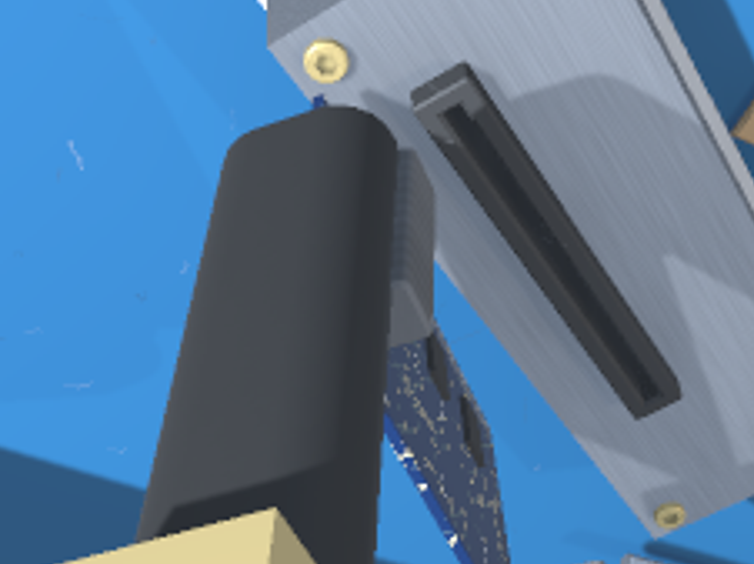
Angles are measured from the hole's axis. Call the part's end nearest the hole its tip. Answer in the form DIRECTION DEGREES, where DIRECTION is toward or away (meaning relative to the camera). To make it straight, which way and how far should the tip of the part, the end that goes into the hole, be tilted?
toward 2
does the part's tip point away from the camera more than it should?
yes
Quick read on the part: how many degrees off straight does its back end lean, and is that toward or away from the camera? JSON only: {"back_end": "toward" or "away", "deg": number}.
{"back_end": "toward", "deg": 2}
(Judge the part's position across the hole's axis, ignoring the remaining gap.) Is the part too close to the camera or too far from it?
Too close
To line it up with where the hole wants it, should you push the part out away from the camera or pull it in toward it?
Push out
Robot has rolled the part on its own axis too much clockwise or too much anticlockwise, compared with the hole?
clockwise
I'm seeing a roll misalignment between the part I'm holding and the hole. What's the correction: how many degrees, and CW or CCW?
10° CCW
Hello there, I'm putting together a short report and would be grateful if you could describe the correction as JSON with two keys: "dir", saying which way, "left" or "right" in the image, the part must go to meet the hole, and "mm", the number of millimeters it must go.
{"dir": "right", "mm": 22}
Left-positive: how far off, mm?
22 mm
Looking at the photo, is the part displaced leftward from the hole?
Yes
